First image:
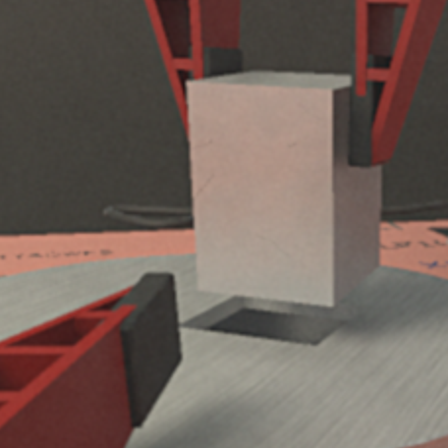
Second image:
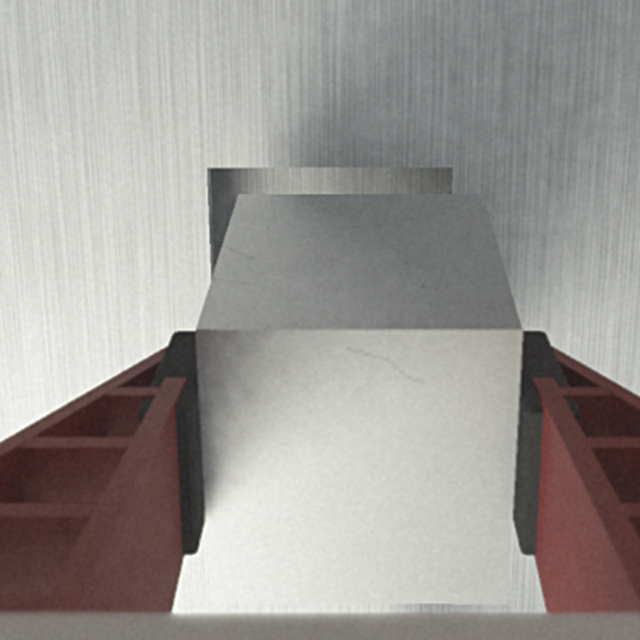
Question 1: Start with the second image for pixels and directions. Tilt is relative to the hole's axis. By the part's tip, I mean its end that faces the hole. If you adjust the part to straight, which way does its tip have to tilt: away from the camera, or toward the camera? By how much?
Away from the camera, 4 degrees

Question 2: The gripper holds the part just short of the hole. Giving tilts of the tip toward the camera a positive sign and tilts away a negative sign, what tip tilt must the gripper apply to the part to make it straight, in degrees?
-4°

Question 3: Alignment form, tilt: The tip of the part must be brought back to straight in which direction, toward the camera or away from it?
The tip must be brought back 4° away from the camera.

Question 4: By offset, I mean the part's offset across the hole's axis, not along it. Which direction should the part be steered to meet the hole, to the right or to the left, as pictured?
It should be steered to the left.

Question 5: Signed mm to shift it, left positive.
4.8 mm
